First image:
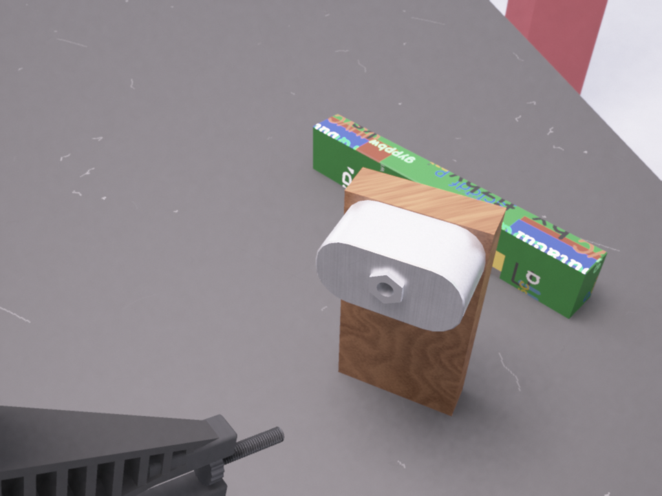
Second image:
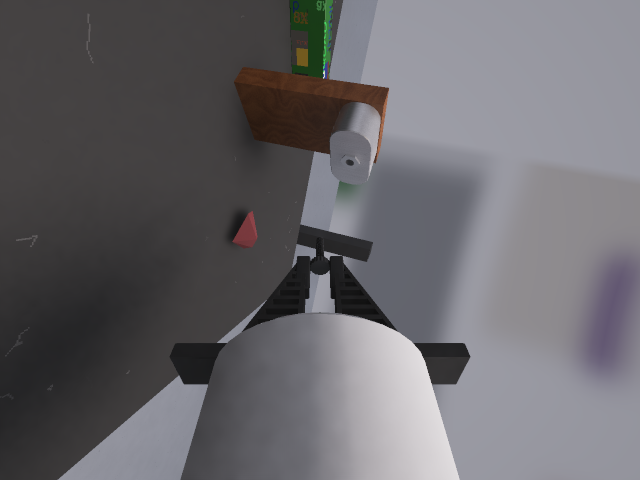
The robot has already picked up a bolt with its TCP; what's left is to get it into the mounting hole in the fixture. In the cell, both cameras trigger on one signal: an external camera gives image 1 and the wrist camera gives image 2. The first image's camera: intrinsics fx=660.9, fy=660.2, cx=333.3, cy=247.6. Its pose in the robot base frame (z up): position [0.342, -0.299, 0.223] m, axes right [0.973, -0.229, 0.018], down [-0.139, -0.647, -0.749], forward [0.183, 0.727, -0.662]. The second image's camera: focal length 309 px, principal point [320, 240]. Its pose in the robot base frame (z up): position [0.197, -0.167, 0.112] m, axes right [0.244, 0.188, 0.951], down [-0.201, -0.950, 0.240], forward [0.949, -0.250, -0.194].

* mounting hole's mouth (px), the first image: [385, 289]
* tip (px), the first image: [279, 434]
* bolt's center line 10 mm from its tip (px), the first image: [245, 447]
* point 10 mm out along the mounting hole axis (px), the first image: [372, 311]
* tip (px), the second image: [319, 239]
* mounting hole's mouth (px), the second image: [349, 162]
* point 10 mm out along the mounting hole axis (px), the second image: [345, 175]
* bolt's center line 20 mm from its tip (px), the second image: [319, 265]
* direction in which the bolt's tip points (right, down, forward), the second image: [0.00, -0.61, 0.79]
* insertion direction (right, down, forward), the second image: [0.30, -0.87, 0.40]
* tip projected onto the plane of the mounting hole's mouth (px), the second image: [348, 157]
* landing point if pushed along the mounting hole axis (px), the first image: [371, 287]

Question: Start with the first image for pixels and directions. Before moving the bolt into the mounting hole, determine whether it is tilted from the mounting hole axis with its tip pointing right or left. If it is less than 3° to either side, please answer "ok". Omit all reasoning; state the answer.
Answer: right

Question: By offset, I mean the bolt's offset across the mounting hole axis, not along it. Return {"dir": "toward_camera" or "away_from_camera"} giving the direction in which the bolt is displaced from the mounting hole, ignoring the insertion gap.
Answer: {"dir": "away_from_camera"}

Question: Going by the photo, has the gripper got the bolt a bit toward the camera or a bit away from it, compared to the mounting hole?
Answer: A bit away from the camera, 2.3 mm.

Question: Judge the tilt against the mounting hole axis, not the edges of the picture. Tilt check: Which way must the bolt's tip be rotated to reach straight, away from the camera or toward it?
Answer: The tip must be rotated 10° toward the camera.

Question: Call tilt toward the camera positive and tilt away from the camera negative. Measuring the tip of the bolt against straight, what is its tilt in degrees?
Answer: -10°
